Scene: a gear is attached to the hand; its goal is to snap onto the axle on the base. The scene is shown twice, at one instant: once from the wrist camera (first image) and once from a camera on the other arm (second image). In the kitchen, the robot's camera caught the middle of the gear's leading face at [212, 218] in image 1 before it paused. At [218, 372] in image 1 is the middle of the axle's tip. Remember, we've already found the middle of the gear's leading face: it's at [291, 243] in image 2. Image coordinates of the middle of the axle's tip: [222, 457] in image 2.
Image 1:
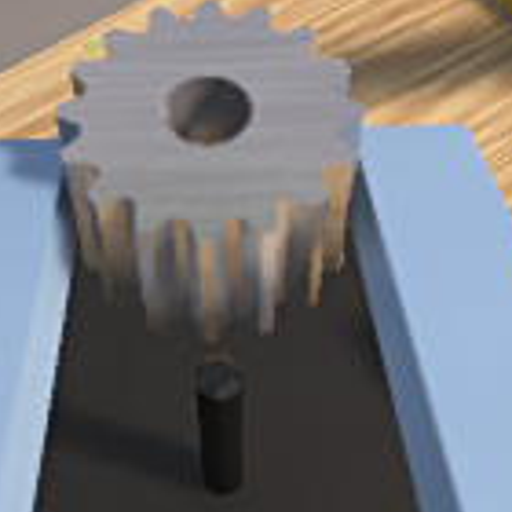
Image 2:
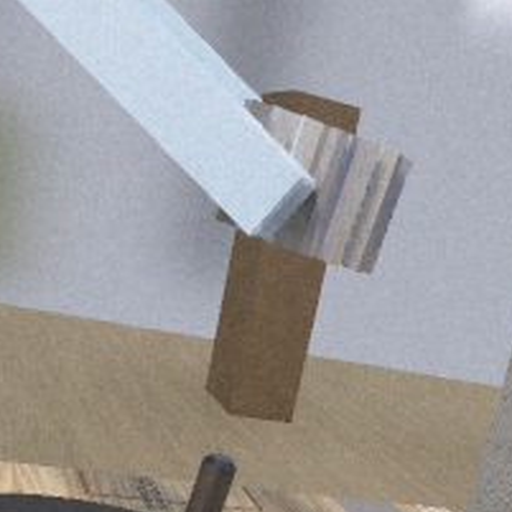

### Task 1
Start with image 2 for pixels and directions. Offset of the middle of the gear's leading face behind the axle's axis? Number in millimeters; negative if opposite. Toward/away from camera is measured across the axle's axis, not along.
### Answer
+0.1

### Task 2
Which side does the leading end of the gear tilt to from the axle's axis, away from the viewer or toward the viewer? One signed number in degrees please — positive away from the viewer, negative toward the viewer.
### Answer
0
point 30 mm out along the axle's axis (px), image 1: [214, 272]
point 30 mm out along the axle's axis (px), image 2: [270, 316]
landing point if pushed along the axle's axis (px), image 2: [218, 456]
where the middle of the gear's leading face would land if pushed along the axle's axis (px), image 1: [218, 377]

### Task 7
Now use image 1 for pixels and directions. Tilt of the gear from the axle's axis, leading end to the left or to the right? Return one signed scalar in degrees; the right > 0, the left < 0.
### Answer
0
